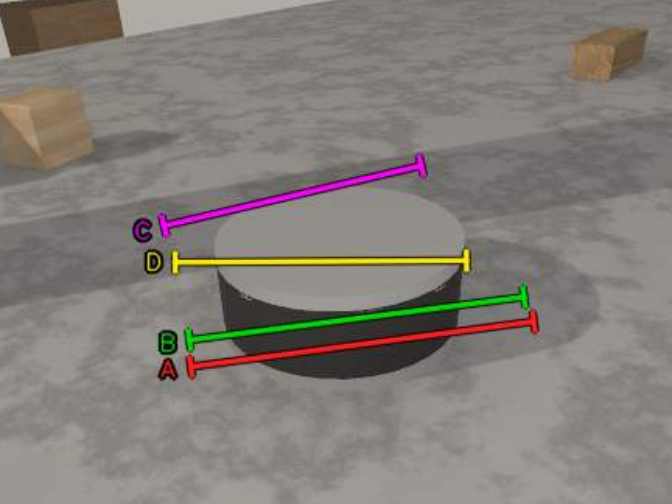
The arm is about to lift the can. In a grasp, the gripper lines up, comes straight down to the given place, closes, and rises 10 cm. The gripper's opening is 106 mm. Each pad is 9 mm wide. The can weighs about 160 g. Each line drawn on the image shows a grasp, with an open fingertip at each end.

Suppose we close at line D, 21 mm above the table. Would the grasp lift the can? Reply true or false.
true
